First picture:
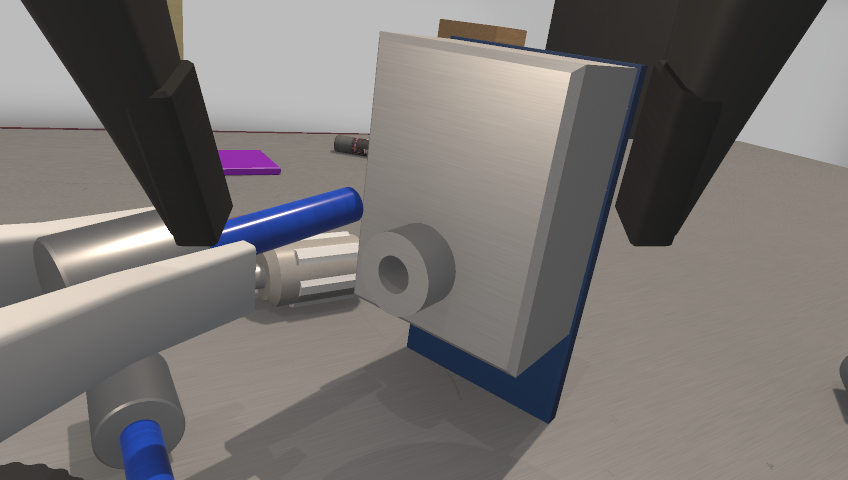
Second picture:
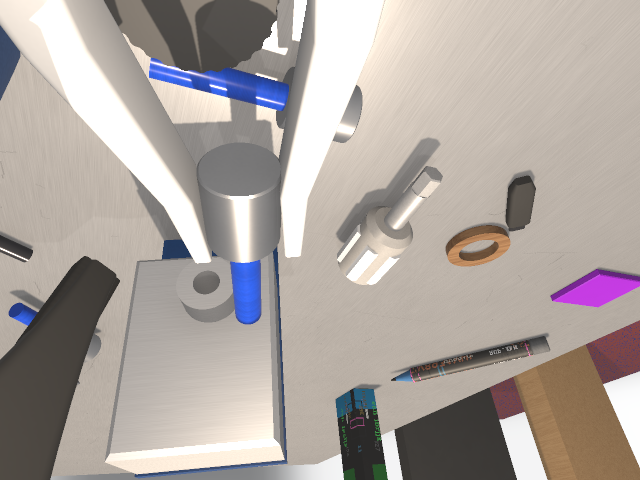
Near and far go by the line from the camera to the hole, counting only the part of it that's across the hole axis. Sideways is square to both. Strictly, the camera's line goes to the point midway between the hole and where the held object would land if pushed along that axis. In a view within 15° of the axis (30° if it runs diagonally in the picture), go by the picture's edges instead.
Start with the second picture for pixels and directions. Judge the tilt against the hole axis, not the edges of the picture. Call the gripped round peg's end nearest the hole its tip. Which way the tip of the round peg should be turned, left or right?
It should be turned to the right.
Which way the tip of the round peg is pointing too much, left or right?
It points too much to the left.
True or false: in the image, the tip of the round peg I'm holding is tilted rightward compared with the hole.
False
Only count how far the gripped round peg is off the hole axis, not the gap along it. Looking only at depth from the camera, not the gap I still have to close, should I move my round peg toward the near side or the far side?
Toward the far side.
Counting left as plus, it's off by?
-10 mm
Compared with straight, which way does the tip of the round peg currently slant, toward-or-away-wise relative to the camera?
Toward the camera
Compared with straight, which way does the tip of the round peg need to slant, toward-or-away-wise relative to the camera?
Away from the camera
